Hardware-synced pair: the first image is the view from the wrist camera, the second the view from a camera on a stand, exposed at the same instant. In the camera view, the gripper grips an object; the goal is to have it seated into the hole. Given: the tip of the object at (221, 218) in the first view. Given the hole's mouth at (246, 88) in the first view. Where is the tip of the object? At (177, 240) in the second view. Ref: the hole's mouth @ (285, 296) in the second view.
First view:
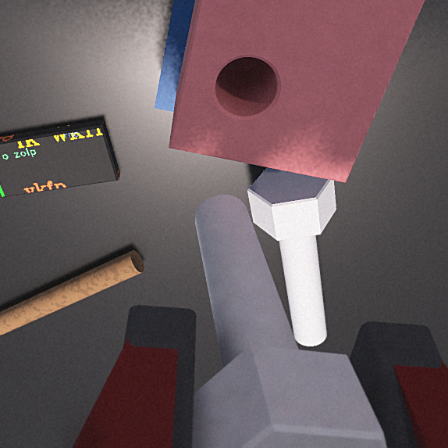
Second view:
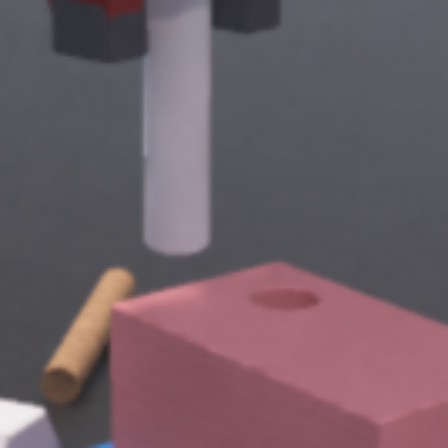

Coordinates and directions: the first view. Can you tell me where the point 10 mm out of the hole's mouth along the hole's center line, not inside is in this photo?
(249, 112)
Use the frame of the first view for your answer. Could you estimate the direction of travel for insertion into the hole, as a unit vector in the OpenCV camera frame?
[0.06, -0.58, 0.81]
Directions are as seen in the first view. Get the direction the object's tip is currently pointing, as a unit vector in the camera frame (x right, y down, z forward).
[-0.06, -0.50, 0.86]
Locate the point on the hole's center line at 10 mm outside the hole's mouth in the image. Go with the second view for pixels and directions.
(286, 239)
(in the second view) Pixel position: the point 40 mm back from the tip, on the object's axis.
(176, 20)
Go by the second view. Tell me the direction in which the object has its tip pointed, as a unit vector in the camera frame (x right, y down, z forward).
[-0.07, 0.89, 0.46]
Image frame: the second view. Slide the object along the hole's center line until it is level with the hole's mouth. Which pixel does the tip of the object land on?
(177, 258)
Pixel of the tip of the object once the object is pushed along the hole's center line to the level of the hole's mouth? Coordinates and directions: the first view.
(221, 208)
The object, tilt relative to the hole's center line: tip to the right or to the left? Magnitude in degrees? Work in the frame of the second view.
0 degrees
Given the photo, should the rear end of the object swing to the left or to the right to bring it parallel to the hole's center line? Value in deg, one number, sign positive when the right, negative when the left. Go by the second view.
0
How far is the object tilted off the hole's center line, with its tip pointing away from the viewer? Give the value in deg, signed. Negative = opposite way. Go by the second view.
9
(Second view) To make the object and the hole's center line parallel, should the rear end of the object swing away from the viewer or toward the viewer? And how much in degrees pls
Away, 9 degrees
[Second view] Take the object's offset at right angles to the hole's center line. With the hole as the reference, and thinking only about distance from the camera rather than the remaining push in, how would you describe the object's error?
Further from the camera than the target
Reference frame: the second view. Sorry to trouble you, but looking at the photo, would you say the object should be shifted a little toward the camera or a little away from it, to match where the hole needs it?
toward
